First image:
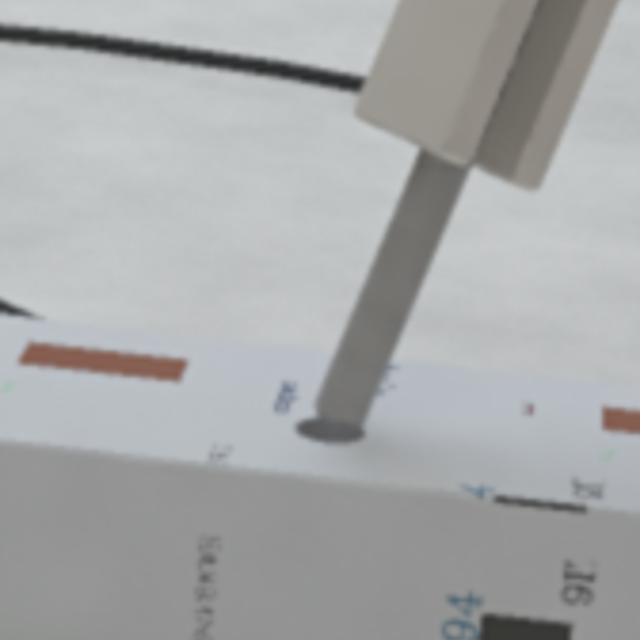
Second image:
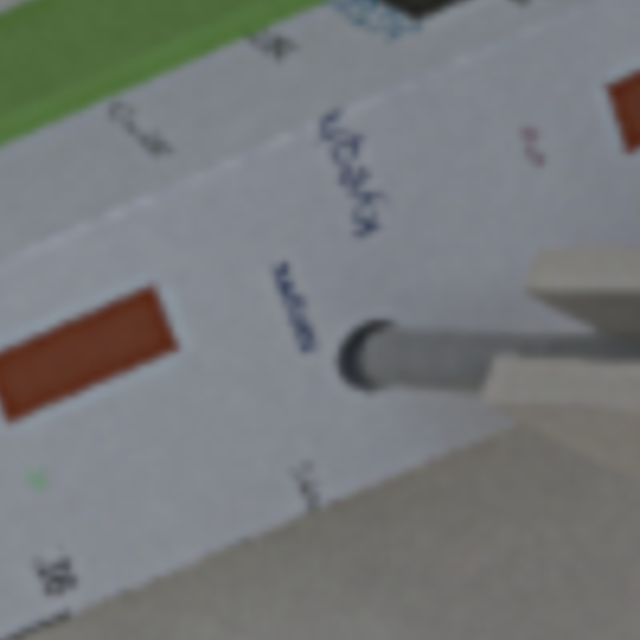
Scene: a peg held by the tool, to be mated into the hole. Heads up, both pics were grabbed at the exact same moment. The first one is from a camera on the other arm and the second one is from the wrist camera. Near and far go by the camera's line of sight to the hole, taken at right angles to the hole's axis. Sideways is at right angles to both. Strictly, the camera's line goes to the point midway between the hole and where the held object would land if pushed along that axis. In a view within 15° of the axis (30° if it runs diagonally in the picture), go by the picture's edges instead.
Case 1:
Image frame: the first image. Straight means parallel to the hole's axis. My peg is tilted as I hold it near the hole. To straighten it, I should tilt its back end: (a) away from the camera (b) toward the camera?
b
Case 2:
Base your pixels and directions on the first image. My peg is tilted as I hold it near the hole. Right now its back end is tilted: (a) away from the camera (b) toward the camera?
a
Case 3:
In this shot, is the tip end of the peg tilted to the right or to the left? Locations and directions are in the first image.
It's tilted to the left.
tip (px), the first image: (335, 422)
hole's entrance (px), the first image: (329, 430)
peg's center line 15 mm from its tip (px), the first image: (401, 264)
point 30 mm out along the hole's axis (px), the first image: (359, 100)
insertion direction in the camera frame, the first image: [-0.08, 0.94, 0.32]
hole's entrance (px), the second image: (374, 356)
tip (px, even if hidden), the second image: (383, 357)
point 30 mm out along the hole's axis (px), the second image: (554, 519)
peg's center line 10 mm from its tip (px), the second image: (459, 361)
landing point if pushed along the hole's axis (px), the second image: (379, 353)
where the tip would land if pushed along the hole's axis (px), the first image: (334, 430)
